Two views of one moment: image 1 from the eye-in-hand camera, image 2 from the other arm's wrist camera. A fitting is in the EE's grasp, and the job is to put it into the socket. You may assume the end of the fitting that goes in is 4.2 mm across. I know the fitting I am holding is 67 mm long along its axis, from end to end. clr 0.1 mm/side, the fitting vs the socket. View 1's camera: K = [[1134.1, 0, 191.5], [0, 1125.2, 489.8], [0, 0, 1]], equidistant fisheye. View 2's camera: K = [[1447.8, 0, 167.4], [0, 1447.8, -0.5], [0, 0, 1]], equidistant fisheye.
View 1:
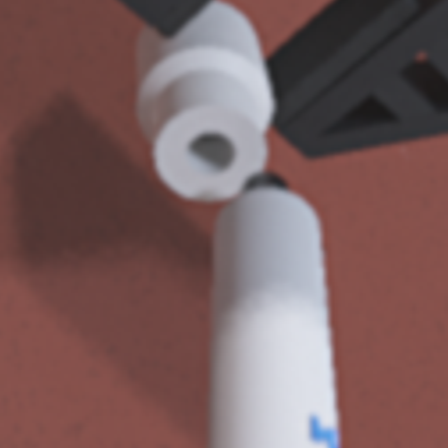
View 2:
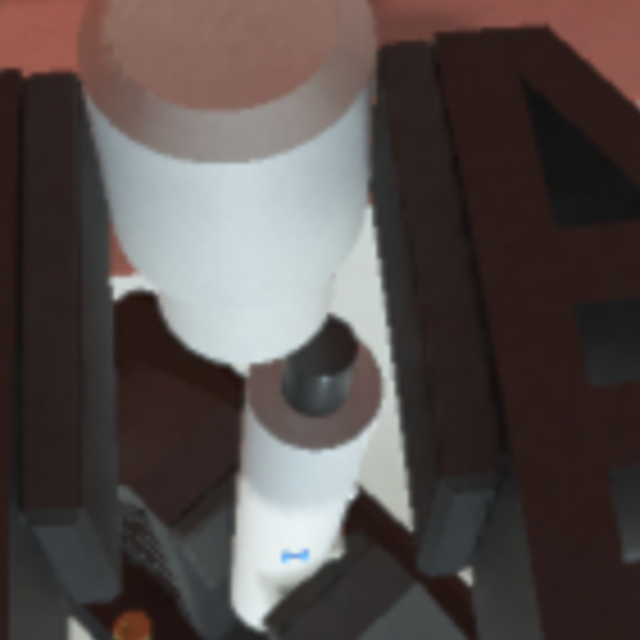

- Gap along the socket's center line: 4.4 mm
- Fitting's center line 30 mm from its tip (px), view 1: [271, 425]
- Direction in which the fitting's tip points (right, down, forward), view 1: [0.04, -0.72, 0.69]
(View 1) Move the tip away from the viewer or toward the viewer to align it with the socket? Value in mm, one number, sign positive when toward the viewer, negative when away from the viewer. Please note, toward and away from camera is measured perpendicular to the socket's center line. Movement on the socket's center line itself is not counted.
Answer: 2.1
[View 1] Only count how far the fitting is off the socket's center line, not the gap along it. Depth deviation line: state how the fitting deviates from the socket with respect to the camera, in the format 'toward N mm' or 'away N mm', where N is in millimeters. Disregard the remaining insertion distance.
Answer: away 2.1 mm
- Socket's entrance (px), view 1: [210, 153]
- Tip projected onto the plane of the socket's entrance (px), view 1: [260, 166]
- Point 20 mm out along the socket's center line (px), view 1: [228, 281]
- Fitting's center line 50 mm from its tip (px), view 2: [280, 551]
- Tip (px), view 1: [265, 190]
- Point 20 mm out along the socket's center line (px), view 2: [256, 420]
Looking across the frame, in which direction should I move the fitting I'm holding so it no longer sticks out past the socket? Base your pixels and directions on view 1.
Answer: To the left.
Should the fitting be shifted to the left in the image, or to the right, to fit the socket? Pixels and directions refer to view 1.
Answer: It should be shifted to the left.
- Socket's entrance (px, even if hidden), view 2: [246, 284]
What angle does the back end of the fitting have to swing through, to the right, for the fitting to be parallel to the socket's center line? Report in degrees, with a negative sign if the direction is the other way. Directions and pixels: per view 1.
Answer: 5
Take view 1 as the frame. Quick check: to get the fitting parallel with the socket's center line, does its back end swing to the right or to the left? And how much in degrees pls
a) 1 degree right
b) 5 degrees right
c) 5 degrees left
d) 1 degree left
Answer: b
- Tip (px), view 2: [323, 344]
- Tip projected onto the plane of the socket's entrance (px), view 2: [323, 310]
